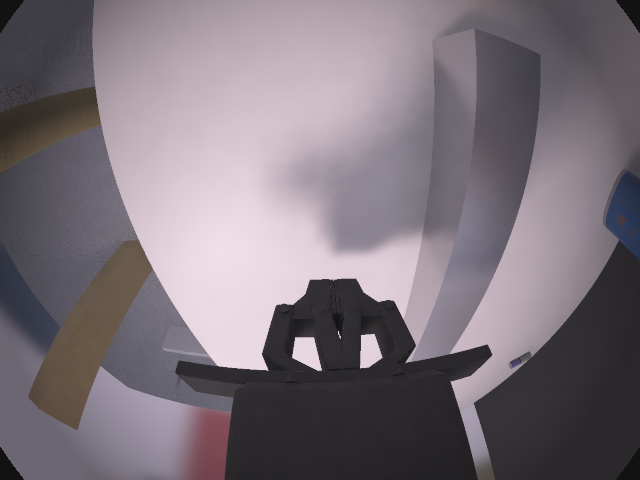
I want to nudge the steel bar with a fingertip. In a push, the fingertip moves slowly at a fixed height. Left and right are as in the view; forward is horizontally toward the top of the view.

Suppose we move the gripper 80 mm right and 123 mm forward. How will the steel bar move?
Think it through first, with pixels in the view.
The push goes from (332, 289) to (527, 50).
In the view, it goes mostly up.
The center of mass is at (456, 262). Projected to the push's height, it's at (460, 267).
The push's line passes left of the center of mass.
Pushing up, left of the center of mass, turns it clockwise.
Answer: It slides, and turns clockwise by about 20° (seen from above).
